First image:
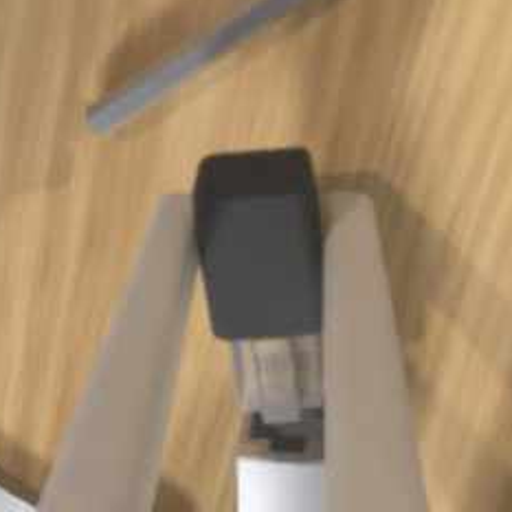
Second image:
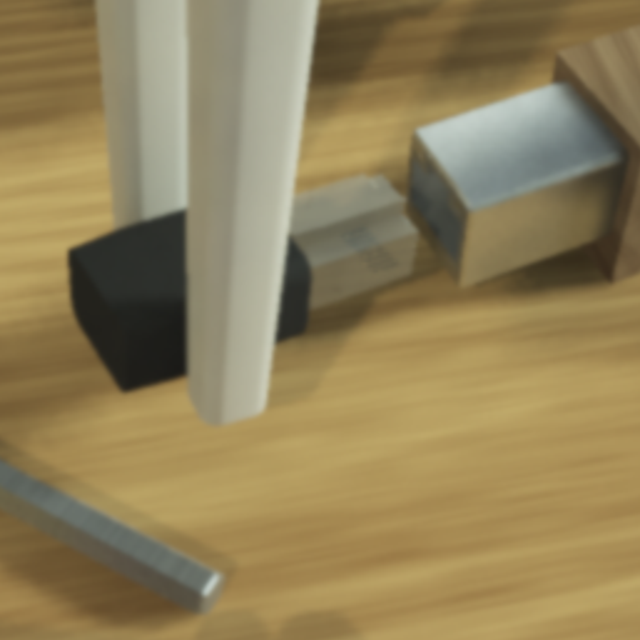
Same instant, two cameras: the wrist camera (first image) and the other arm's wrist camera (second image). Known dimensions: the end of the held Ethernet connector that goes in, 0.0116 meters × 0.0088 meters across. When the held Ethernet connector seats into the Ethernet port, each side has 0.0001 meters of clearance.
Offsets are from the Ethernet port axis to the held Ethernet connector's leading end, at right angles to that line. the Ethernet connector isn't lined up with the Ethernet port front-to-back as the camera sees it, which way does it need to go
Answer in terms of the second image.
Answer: back, away from the camera
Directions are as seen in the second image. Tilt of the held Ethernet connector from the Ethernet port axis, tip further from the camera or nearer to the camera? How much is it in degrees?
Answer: Further, 9 degrees
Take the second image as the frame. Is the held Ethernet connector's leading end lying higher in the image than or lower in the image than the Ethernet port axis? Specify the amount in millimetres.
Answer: Higher, 0.4 mm
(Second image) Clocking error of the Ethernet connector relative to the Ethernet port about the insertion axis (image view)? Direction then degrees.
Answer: CCW 4 deg
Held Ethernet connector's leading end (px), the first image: [283, 392]
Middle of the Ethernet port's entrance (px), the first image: [290, 423]
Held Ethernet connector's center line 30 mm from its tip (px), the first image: [259, 219]
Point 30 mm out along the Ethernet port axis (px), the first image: [290, 242]
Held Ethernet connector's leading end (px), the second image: [388, 223]
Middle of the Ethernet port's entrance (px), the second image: [435, 210]
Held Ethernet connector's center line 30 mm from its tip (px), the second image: [157, 300]
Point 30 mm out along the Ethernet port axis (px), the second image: [203, 290]
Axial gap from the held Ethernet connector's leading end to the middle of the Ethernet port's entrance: 6.8 mm
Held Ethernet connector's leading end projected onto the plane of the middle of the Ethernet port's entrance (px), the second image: [440, 205]
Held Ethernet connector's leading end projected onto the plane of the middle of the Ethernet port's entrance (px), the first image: [283, 431]
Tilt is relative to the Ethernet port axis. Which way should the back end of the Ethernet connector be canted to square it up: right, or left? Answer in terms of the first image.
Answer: It should be canted right.
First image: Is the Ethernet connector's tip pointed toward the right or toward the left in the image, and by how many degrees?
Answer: Toward the right, 6°
